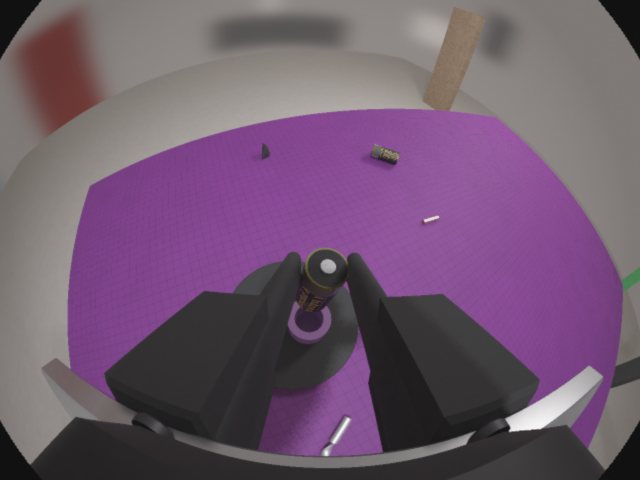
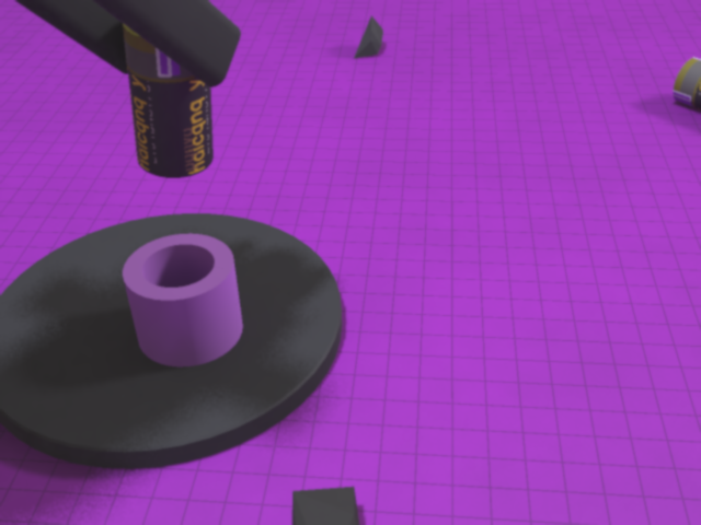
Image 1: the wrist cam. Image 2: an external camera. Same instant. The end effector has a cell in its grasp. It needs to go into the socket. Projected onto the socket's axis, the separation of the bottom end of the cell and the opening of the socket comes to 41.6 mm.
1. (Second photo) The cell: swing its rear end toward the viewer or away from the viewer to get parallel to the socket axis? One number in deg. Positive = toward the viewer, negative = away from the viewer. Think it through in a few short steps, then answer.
If it were straight, the cell would be seen about 61° from end-on
It's seen about 57° from end-on
Its rear end leans 61 - 57 = 4° toward the viewer, so its tip points away from the viewer
Answer: -4

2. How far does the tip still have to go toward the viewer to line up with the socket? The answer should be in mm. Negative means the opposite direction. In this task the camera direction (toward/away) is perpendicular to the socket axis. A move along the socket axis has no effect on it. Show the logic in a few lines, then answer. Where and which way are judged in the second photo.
The second photo: tip at [175, 157], socket at [178, 265]
The first photo: tip at [312, 295], socket at [309, 318]
Let g be the gap along the axis, d the offset away from the second photo's camera, and s the offset to the right in the second photo
s ≈ 5.7 mm
In the second photo it looks 36.8 mm out along the axis: 0.81 g + 0.59 d - 0.01 s = 36.8
In the first photo it looks -1.5 mm across the axis (right is positive): -0.84 d + 0.54 s = -1.5
Solving: g = 41.5 mm, d = 5.4 mm
Answer: +5.4

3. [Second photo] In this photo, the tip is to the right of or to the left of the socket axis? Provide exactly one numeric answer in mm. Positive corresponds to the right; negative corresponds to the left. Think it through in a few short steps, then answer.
Tip at [175, 157], socket at [178, 265]
Gap along the axis ≈ 41.6 mm
Pushed straight in, it lands at [192, 254]
Its miss has a component of 15.5 px to the right
Scale that way ≈ 2.73 px/mm
Offset = 15.5 / 2.73 = 5.7 mm
Answer: +5.7

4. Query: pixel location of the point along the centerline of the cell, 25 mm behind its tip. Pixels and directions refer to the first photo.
[318, 283]

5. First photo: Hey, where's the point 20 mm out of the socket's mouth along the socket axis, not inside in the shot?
[310, 312]

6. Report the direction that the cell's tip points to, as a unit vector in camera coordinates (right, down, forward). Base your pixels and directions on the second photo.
[-0.07, 0.76, 0.64]

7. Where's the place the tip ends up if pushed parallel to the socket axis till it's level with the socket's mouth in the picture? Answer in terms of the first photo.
[309, 310]
